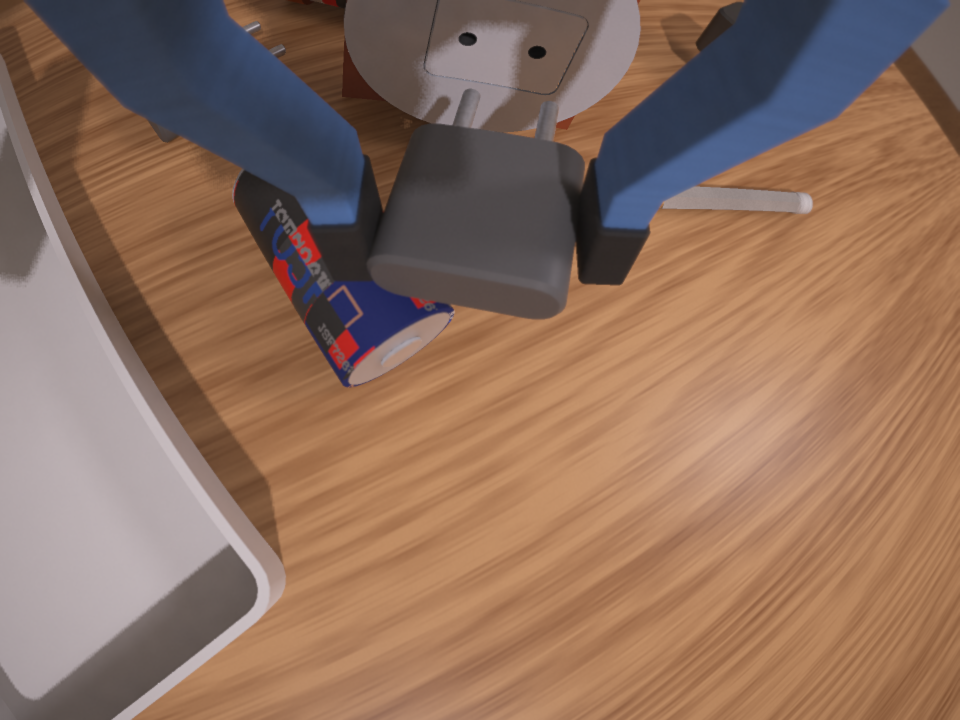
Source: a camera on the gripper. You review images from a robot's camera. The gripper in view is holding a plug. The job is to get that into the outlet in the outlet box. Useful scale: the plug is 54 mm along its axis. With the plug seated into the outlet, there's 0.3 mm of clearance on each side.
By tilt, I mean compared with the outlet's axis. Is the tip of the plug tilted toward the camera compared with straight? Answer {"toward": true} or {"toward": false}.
{"toward": false}
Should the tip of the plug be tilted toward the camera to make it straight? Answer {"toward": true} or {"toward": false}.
{"toward": true}
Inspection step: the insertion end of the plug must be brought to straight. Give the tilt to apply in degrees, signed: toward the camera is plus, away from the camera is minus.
2°
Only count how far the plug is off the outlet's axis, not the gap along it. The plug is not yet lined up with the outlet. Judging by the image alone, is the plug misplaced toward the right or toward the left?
Toward the right
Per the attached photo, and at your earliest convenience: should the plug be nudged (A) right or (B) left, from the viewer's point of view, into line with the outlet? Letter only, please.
B
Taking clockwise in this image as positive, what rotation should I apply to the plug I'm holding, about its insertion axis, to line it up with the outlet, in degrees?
+12°
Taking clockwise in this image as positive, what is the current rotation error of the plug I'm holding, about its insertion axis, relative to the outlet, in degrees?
-12°
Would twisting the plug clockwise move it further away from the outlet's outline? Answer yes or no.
No
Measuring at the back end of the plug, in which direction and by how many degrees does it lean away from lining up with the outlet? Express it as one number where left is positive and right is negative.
+10°
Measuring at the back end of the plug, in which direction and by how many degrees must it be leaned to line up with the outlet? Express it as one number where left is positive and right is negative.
-10°
